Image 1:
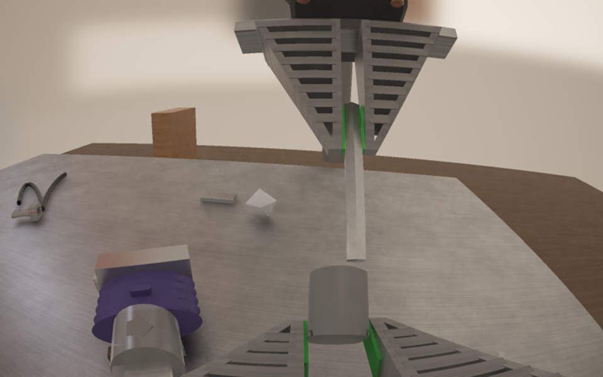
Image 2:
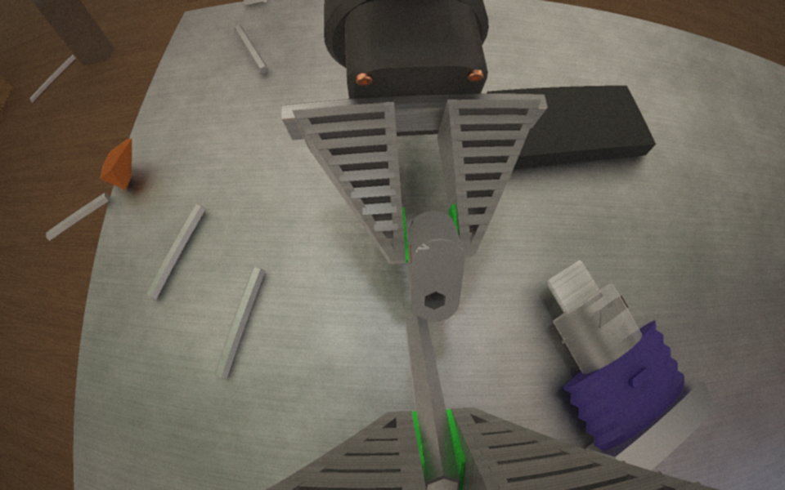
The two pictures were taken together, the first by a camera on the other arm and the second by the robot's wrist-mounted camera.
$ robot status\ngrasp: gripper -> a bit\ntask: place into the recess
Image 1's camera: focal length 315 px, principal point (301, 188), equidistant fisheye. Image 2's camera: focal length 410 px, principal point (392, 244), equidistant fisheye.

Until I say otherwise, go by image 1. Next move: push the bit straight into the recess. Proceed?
No. Swing the bit's back end 13° further from the camera, pivoting on its leading end. Shift the bit 6 mm to the left and 2 mm nearer to the camera. Then slide it straight in.
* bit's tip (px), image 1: (355, 261)
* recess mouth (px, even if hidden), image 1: (336, 287)
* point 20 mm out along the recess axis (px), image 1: (335, 226)
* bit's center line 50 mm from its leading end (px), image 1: (351, 118)
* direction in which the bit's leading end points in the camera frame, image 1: [-0.03, 0.94, -0.33]
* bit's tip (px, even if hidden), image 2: (416, 325)
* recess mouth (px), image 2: (434, 300)
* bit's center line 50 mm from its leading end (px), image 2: (438, 466)
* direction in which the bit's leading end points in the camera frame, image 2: [-0.03, -0.33, 0.94]
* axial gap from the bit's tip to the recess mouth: 9 mm
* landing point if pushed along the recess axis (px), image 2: (414, 304)
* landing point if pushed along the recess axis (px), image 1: (356, 288)
